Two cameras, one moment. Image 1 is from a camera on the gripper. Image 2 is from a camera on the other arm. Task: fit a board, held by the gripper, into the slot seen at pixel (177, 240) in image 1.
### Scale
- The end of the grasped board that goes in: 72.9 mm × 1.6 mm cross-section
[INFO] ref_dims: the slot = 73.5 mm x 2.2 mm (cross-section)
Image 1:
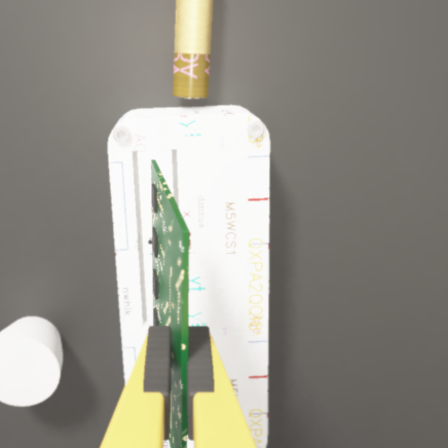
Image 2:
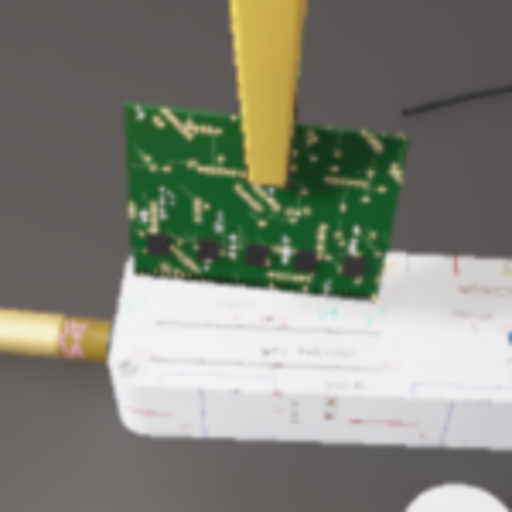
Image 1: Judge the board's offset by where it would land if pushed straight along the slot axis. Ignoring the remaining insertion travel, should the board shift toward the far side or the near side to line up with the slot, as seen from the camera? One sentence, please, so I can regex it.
It should shift toward the far side.

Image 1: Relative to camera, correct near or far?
Far

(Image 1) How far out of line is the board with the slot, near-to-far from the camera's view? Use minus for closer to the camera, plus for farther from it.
-3 mm

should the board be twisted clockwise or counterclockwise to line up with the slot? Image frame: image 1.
counterclockwise

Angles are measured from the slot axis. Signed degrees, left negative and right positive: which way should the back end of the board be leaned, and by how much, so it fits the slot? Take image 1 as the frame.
-9°

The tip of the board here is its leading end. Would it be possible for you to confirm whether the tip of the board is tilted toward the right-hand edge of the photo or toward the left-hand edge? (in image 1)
It is tilted toward the left-hand edge.

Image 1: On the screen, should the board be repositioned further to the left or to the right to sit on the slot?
It should be repositioned further to the right.

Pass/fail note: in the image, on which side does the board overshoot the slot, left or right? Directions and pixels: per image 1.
Left

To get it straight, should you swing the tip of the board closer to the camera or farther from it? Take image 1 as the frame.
farther

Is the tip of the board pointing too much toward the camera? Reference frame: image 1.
Yes

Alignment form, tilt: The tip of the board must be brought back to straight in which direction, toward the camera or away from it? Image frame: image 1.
The tip must be brought back 3° away from the camera.
